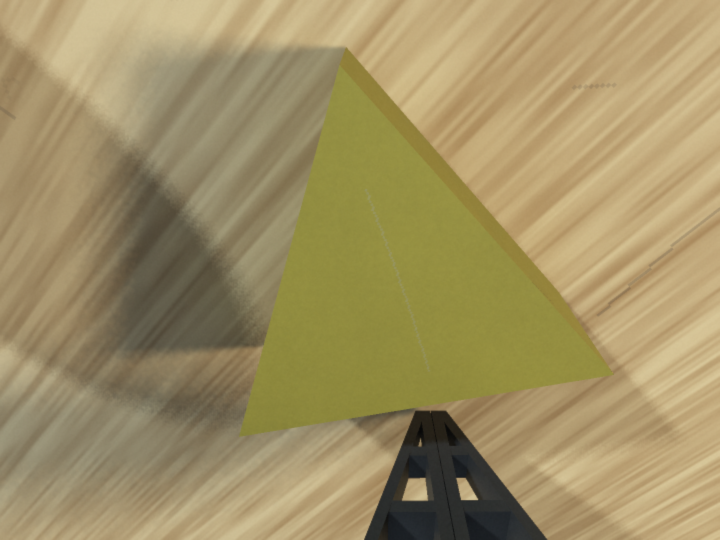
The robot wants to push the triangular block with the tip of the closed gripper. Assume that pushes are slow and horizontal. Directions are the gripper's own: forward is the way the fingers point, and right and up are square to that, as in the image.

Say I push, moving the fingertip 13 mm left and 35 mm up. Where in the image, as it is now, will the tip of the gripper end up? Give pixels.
[372, 282]

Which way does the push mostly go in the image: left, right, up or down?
up

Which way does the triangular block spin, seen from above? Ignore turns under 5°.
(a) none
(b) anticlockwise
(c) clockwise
c

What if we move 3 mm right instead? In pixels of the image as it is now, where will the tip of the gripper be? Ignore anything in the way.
[441, 418]
